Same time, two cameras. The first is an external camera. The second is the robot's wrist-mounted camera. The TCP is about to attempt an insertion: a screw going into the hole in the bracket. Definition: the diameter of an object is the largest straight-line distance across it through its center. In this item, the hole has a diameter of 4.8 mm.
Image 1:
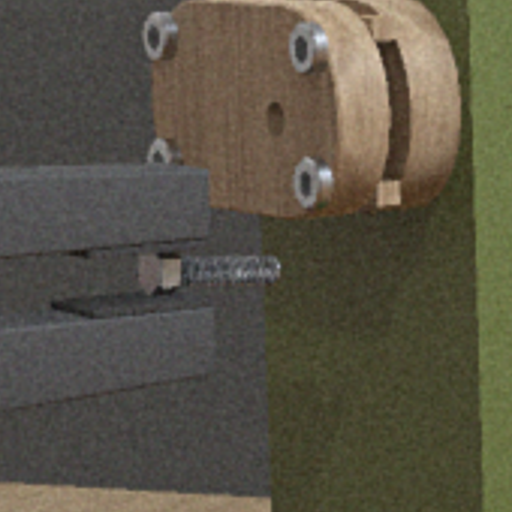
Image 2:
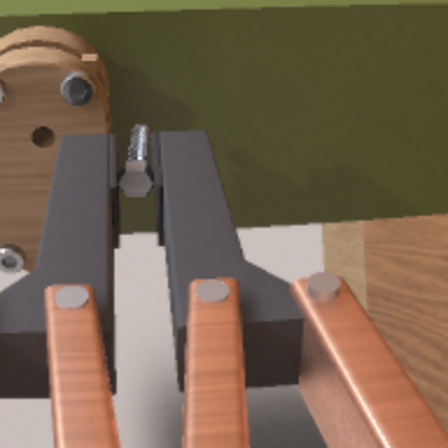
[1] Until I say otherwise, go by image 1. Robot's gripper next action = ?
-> Tilt the screw's rear end 5° down in the image, pivoting on its tip. Shift the screw 20 mm up in the image and 1 mm toward the camera. Then push it straight in.
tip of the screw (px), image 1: (273, 270)
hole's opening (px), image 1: (275, 119)
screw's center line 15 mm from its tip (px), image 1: (172, 270)
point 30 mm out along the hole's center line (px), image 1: (72, 136)
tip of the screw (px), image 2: (141, 133)
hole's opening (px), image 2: (43, 137)
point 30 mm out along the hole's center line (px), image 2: (31, 222)
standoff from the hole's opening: 2 mm
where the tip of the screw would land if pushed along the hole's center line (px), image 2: (141, 128)
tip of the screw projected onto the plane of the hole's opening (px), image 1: (284, 268)
